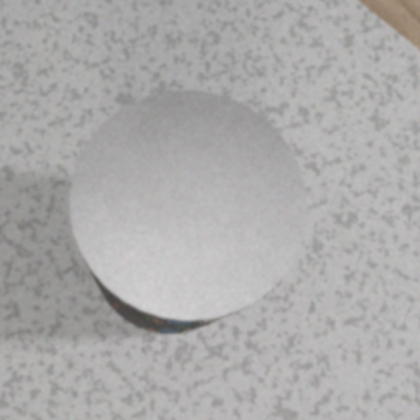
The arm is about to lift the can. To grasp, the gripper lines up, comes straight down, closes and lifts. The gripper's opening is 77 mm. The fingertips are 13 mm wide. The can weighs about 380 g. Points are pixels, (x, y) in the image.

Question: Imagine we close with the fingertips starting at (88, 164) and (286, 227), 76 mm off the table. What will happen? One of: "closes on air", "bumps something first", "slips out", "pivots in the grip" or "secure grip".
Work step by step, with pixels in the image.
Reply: Way in: clear.
The fingers overlap it by 34 mm from their tips.
Width at the pads: 72 mm
Once gripped, the pads press on it about 10° from head-on.
Weight: about 380 g
Center of mass: (176, 234), 11 mm horizontally from the middle of where it's gripped
The pads can hold that.
Answer: secure grip
